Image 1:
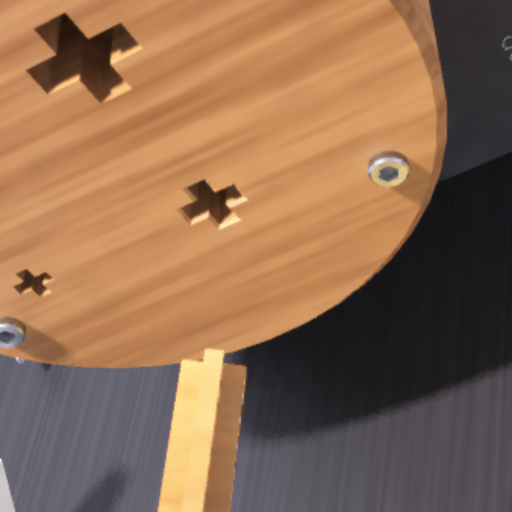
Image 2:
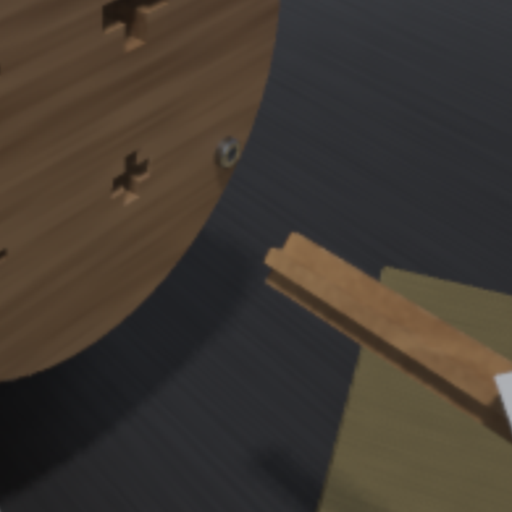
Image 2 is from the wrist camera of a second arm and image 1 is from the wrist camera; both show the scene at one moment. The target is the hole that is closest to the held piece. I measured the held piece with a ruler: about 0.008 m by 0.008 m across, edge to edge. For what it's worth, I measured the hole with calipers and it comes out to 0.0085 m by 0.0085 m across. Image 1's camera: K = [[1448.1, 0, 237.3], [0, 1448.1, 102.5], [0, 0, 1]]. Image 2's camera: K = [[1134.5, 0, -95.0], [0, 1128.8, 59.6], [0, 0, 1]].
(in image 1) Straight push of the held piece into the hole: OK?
Not yet. Swing the held piece's tail end 6.5 degrees right and 4.0 degrees closer to the camera, pivoting on its tip. Turn it 33.1 degrees counterclockwise, as seen from its tail end. Shift the held piece 0.7 mm closer to the camera. Then push it straight in.

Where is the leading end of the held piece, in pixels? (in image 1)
[214, 365]

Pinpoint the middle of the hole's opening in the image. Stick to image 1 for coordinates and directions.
[212, 204]

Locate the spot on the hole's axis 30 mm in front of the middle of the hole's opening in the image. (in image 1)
[211, 381]

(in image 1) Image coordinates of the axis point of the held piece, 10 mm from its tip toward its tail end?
[204, 436]

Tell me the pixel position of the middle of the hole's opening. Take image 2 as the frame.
[132, 177]

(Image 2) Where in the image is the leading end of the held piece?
[280, 256]

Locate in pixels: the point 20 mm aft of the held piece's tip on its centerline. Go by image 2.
[403, 334]

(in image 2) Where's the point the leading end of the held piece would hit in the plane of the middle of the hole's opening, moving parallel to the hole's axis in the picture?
[131, 181]

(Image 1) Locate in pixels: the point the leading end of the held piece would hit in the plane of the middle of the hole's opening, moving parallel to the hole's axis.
[214, 208]
